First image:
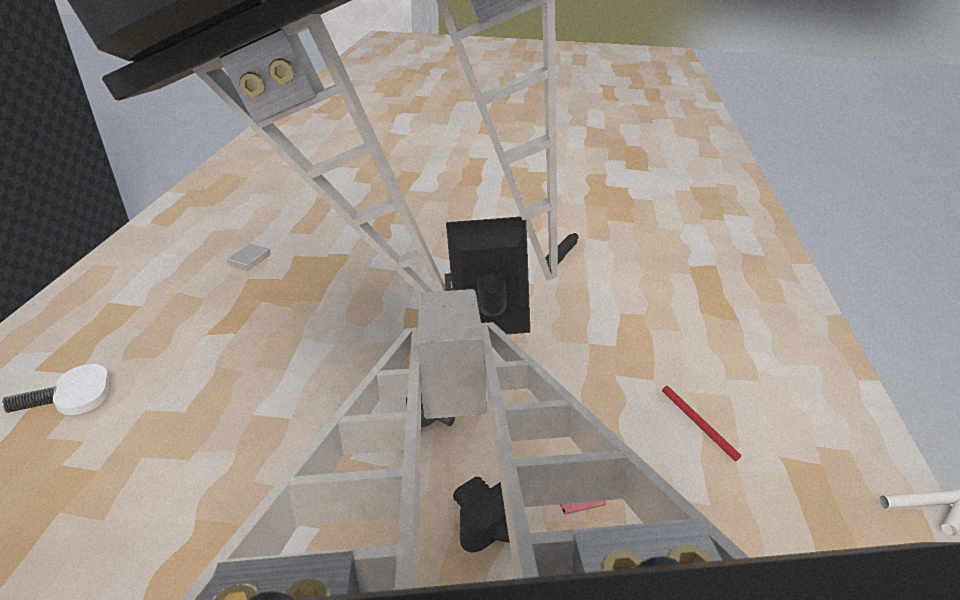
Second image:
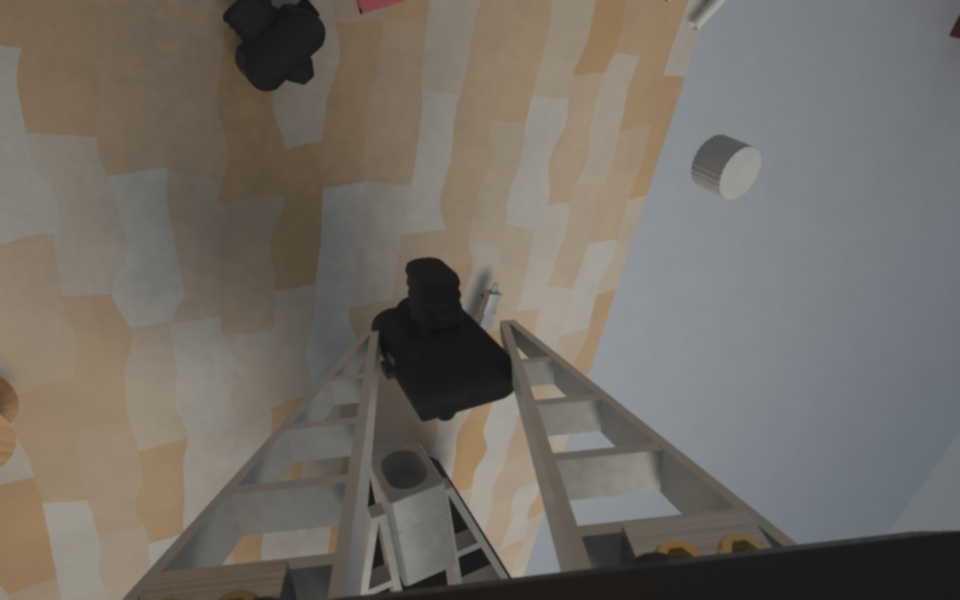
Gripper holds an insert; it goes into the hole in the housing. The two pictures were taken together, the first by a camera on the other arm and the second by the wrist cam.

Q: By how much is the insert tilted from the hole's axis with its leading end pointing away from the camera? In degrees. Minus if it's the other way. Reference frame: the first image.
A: +1
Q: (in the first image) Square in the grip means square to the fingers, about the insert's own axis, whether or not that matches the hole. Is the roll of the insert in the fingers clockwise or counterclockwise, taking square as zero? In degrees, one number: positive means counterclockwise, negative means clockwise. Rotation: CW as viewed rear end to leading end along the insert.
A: +18
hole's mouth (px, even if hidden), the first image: (449, 324)
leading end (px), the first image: (492, 303)
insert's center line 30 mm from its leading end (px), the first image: (487, 261)
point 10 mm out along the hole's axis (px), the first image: (448, 307)
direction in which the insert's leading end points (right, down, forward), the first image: [0.04, 0.43, -0.90]
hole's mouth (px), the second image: (403, 468)
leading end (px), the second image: (444, 413)
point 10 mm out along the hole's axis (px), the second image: (397, 434)
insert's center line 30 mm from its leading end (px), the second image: (433, 299)
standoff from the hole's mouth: 11.2 mm
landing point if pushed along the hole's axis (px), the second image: (449, 451)
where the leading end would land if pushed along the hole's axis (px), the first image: (497, 321)
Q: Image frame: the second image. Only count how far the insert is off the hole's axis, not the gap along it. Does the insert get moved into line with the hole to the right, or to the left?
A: left
